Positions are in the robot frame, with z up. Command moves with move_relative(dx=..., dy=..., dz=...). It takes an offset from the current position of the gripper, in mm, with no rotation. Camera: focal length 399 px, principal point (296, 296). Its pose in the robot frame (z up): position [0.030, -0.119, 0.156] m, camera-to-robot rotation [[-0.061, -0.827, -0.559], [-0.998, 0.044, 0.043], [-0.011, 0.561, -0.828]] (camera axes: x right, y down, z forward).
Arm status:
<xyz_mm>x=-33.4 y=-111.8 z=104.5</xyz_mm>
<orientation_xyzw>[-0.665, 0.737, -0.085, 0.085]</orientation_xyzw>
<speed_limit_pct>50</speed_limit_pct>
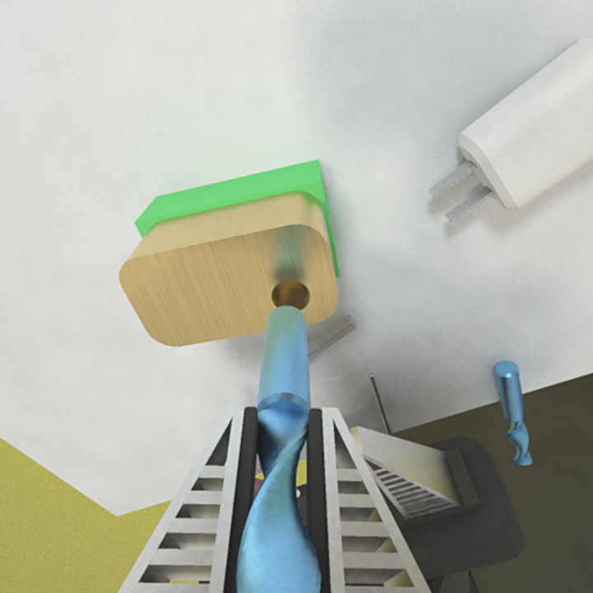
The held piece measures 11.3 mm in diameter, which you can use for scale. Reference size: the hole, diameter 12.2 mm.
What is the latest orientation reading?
[-0.665, 0.737, -0.085, 0.085]
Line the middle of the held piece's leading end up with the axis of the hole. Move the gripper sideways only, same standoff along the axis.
move_relative(dx=0.7, dy=-1.0, dz=0.0)
